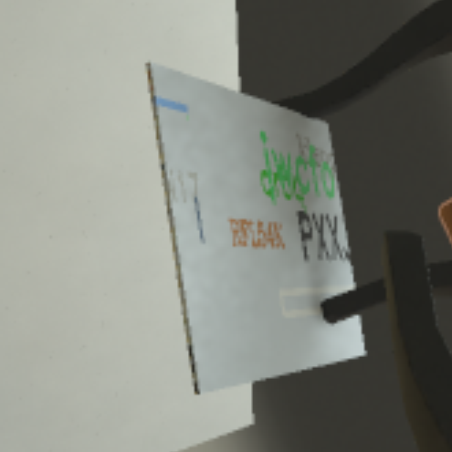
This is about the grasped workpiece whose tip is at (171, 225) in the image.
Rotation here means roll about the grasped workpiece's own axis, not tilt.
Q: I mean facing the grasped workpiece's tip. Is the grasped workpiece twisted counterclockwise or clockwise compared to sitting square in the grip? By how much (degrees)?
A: clockwise, 16°
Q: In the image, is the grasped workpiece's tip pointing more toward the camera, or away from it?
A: toward
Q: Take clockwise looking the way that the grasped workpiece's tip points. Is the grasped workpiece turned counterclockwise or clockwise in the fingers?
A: counterclockwise
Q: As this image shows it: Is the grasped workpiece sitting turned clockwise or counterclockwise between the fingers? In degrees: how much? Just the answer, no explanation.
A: clockwise, 16°
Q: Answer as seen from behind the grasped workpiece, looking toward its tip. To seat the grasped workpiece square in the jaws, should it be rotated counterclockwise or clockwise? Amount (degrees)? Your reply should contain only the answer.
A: clockwise, 16°
